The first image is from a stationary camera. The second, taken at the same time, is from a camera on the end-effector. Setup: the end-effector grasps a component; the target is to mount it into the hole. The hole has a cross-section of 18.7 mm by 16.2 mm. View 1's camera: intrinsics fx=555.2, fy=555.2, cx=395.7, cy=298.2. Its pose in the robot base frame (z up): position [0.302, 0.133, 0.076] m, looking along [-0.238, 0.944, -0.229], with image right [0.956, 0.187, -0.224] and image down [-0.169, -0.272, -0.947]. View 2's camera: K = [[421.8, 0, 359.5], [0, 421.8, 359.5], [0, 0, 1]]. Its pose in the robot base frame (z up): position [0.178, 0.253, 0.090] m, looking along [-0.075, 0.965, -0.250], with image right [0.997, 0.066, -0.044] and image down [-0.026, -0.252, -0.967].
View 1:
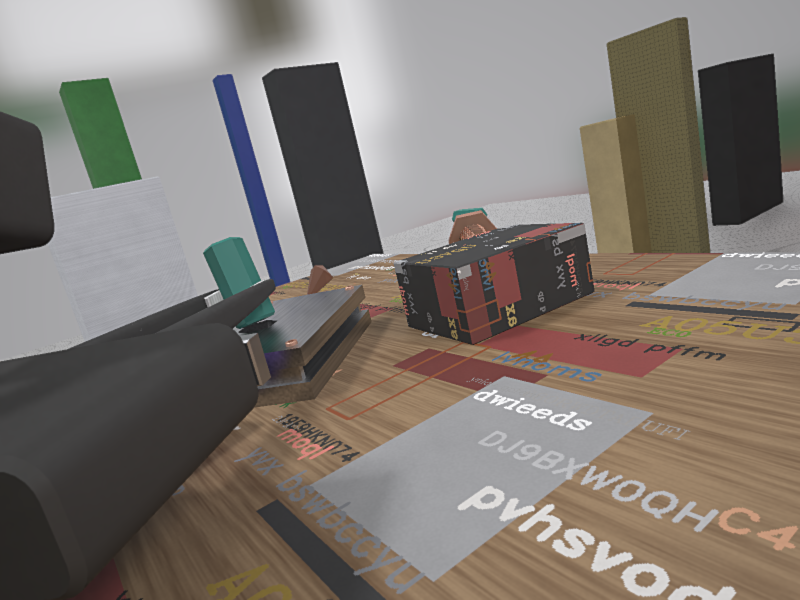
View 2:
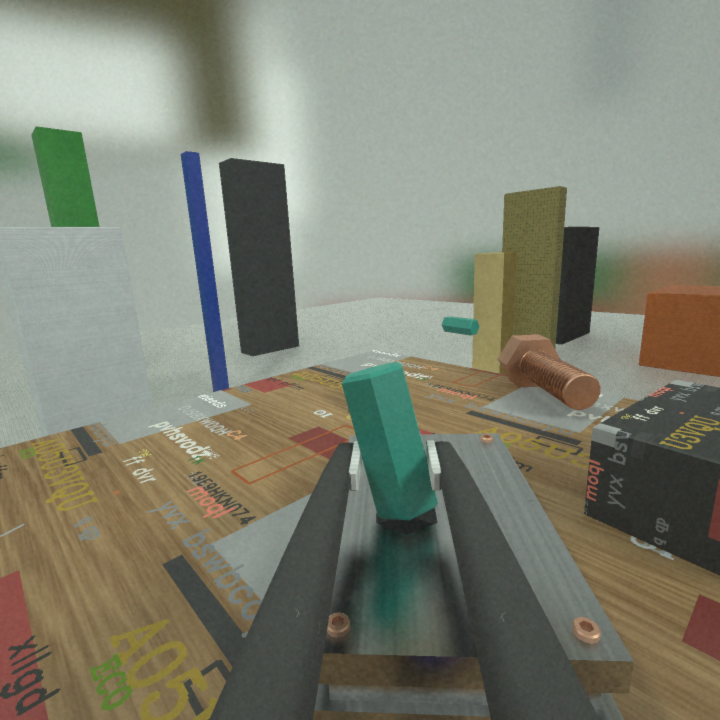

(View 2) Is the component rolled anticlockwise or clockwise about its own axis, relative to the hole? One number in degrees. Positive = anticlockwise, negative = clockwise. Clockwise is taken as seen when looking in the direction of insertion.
0.0

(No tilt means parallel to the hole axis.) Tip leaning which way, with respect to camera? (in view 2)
Toward the camera.

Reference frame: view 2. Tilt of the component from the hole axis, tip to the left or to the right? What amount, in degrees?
Right, 13.5 degrees

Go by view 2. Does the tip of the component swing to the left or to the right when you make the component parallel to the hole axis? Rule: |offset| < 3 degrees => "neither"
Left
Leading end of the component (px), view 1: [256, 321]
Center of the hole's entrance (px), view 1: [257, 326]
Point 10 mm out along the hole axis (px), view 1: [251, 305]
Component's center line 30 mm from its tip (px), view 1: [229, 260]
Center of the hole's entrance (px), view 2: [405, 512]
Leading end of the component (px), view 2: [408, 506]
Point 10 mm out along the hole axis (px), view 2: [405, 479]
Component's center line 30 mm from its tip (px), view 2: [379, 400]
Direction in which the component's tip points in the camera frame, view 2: [0.26, 0.96, 0.07]
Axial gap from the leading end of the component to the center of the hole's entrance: 2.4 mm
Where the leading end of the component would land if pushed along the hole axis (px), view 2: [408, 514]
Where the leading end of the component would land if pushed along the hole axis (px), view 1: [258, 326]

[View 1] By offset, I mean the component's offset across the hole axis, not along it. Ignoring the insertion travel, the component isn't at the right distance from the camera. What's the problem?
It's too close to the camera.

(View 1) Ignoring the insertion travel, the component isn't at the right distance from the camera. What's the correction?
Move it farther from the camera.
